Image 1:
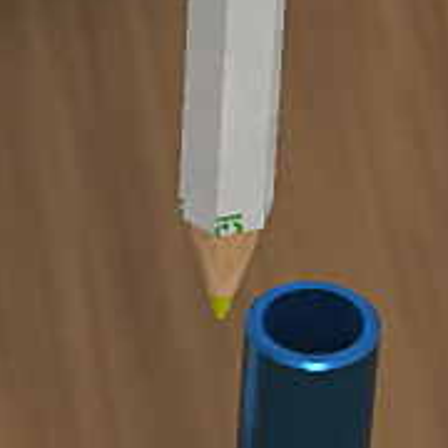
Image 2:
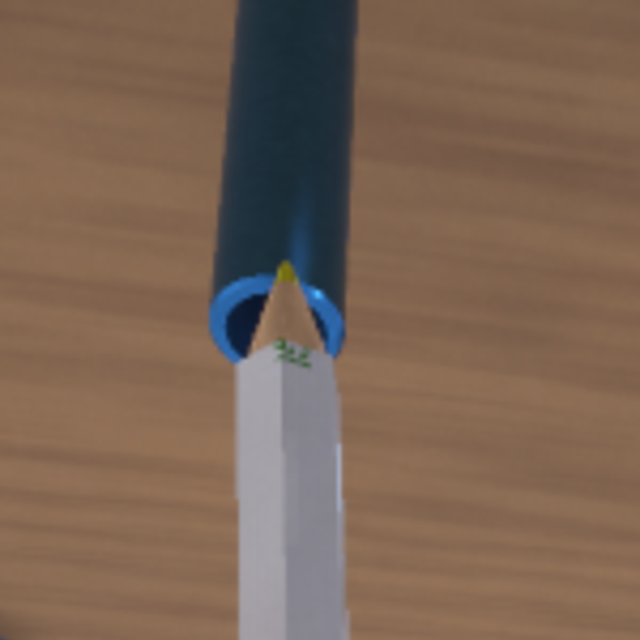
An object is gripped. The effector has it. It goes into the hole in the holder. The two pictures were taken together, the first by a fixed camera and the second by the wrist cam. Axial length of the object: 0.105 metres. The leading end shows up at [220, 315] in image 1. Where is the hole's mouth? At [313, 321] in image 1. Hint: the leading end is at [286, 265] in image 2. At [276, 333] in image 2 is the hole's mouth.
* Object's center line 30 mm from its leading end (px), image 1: [235, 35]
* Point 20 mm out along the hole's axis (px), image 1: [327, 146]
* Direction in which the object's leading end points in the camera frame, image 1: [-0.11, 0.83, 0.54]
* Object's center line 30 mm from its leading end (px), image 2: [293, 574]
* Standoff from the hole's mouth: 1 mm
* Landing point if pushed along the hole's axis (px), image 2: [286, 259]
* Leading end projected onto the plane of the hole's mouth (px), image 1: [219, 321]

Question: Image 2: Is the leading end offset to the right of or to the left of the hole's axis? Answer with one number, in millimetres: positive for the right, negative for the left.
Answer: 0

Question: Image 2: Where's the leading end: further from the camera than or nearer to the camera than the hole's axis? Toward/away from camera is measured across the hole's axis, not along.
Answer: Nearer

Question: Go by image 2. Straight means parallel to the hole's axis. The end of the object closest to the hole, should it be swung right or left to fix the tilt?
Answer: It should be swung right.
